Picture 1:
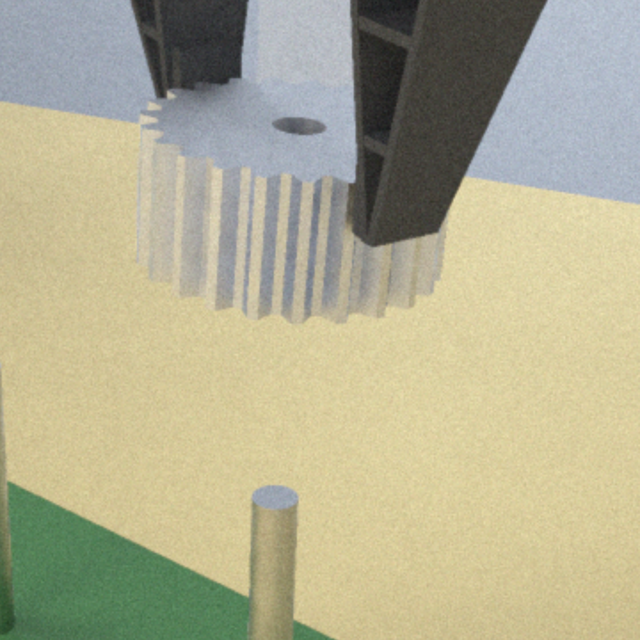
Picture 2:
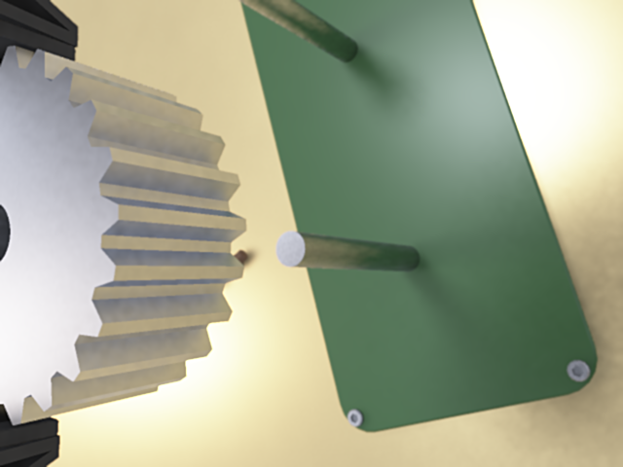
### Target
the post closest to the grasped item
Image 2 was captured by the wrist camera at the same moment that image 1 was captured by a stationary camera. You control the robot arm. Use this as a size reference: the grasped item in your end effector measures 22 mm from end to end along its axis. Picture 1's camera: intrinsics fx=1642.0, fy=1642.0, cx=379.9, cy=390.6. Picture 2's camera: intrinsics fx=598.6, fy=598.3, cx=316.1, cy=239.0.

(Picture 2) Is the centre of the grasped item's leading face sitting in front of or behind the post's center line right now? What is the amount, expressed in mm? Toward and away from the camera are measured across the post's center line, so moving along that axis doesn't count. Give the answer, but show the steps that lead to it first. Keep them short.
Picture 2: leading end at [127, 240], post at [290, 248]
Picture 1: leading end at [289, 258], post at [275, 497]
Let g be the gap along the axis, d the offset away from picture 2's camera, and s the offset downward in picture 2
s ≈ 0.9 mm
In picture 2 it looks 25.7 mm out along the axis: 0.59 g + 0.8 d = 25.7
In picture 1 it looks 37.5 mm out along the axis: 0.85 g - 0.26 d - 0.45 s = 37.5
Solving: g = 44.4 mm, d = -0.6 mm
Answer: In front, 0.6 mm
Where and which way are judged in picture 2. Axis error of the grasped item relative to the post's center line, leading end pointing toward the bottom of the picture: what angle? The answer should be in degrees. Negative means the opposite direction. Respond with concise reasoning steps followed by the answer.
Leading end at [127, 240]
10 mm back along its center line: [72, 238]
If it were straight, that would be at [71, 236]
The difference has a component of 1.3 px toward the bottom of the picture
At about 6.92 px/mm, that's 1.3 / 6.92 = 0.2 mm
Its tail end leans asin(0.2 / 10) = 1° that way, so its leading end points toward the top of the picture
Answer: -1
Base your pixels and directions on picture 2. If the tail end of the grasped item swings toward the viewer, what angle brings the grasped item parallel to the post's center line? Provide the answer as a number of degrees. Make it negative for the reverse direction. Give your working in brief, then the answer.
Leading end at [127, 240]
10 mm back along its center line: [72, 238]
If it were straight, that would be at [71, 236]
The difference has a component of 1.4 px toward the viewer
At about 4.16 px/mm, that's 1.4 / 4.16 = 0.3 mm
Its tail end leans asin(0.3 / 10) = 2° that way, so its leading end points away from the viewer
Answer: -2
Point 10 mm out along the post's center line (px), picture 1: [276, 445]
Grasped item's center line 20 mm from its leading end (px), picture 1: [298, 137]
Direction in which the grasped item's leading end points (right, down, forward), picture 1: [-0.10, 0.88, 0.46]
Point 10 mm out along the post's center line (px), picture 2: [261, 246]
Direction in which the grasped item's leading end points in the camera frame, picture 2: [0.53, 0.04, 0.85]
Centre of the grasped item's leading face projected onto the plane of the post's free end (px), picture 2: [292, 253]
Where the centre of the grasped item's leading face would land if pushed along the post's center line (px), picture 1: [280, 498]
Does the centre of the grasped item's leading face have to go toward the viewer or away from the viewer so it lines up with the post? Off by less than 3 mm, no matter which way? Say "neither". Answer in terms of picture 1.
neither
